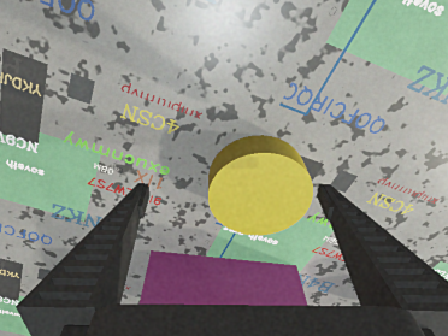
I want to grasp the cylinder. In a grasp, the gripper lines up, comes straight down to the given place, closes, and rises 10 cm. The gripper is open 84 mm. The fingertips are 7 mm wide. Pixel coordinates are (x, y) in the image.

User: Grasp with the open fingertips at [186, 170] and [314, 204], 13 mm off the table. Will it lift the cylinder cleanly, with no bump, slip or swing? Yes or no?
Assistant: Yes
